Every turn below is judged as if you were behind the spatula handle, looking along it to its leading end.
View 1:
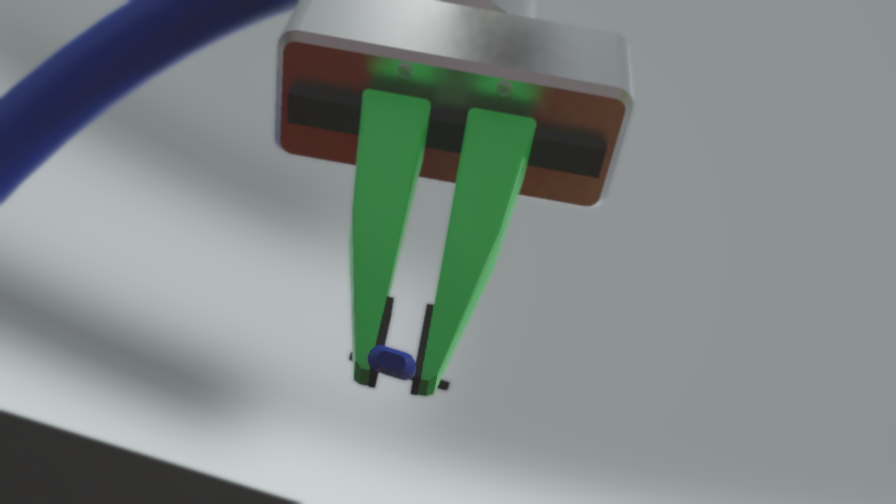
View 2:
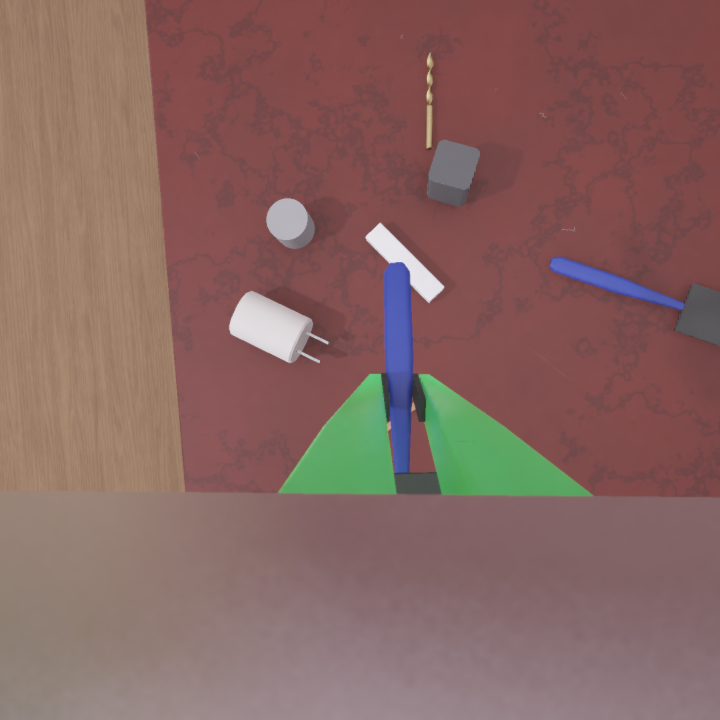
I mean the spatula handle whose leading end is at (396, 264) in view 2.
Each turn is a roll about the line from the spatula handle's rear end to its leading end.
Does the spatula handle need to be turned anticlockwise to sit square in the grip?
No

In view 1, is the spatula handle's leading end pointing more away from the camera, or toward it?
Toward

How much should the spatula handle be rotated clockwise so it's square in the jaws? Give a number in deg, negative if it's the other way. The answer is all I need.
+6.9
